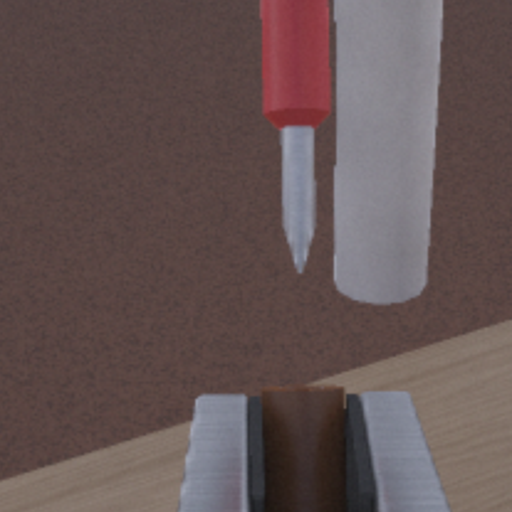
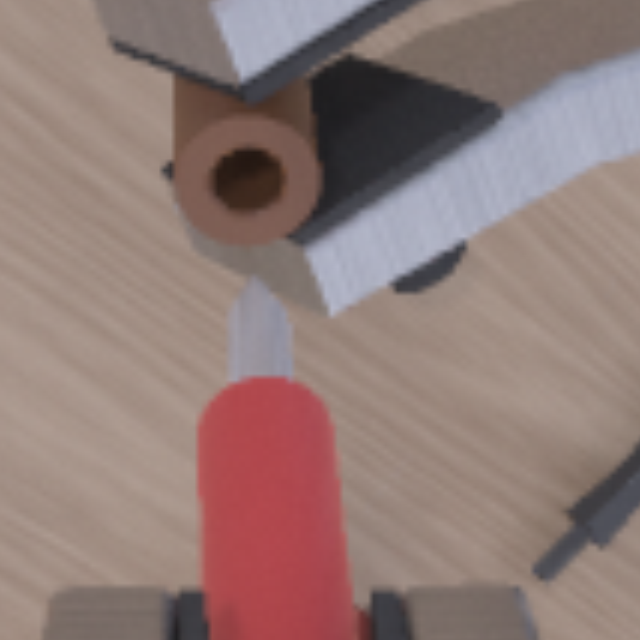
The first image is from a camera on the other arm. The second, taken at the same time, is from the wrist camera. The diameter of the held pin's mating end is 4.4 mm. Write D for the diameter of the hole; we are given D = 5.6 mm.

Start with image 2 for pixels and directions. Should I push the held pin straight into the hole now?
Yes. It's lined up and straight, so guide it straight in.
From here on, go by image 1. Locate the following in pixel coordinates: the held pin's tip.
(300, 273)
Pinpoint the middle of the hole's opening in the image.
(302, 388)
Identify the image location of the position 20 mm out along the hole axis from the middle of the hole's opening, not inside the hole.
(299, 241)
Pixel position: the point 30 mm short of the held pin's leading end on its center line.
(295, 52)
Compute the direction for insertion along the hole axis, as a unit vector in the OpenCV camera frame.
[0.02, 1.00, 0.00]
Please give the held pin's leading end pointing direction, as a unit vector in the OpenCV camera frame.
[0.02, 1.00, 0.00]
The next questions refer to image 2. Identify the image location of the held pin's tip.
(254, 278)
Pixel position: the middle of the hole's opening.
(247, 182)
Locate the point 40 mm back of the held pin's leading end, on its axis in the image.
(277, 595)
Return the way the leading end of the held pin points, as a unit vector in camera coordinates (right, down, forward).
[-0.01, -0.52, 0.85]
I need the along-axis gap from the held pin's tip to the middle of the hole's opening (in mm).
15.6 mm
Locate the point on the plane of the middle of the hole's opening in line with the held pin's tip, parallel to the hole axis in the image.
(247, 182)
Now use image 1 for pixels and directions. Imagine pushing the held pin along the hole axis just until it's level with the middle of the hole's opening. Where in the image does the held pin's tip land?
(302, 388)
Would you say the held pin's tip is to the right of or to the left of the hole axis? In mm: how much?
0.0 mm
